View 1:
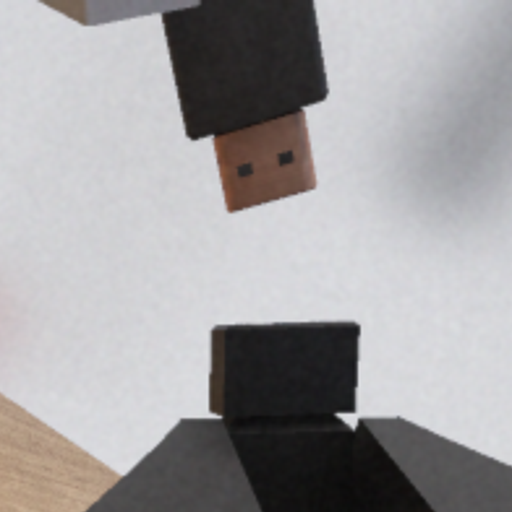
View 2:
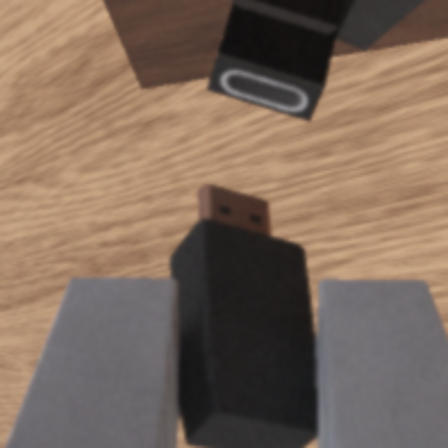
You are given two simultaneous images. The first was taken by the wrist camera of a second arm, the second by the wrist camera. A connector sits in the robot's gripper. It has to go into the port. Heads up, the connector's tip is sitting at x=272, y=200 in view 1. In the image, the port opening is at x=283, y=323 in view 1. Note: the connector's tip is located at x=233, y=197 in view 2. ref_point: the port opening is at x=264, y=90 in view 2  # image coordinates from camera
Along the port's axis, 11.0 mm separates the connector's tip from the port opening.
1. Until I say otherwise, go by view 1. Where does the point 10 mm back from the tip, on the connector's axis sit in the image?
x=250, y=86

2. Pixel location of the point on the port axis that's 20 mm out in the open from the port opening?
x=291, y=83

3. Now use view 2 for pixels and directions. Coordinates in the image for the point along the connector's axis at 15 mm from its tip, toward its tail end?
x=242, y=315

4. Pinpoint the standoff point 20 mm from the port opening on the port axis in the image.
x=226, y=238

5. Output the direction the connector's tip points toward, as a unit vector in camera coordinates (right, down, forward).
[-0.06, -0.77, 0.64]

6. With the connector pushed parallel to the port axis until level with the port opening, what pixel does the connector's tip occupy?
x=252, y=120

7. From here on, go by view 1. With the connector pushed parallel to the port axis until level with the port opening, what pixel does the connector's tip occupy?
x=268, y=323

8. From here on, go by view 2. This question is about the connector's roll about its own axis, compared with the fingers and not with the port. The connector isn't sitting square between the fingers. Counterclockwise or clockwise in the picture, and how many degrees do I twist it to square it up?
Counterclockwise, 27.7°

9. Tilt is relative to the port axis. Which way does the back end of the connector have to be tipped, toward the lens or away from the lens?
Away from the lens

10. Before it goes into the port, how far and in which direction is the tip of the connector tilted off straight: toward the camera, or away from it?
4.1° away from the camera

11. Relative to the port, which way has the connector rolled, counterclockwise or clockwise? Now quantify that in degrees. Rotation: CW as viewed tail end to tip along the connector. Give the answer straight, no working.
14.5 degrees clockwise

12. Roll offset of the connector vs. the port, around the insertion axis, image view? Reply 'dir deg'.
cw 14.5

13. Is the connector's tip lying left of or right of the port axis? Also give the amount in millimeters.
0.4 mm left

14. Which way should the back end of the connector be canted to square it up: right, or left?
It should be canted left.

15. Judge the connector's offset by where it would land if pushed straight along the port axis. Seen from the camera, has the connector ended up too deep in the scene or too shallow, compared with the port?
Too deep

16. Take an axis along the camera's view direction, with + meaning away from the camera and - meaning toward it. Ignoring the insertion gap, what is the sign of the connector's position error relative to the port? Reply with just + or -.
+
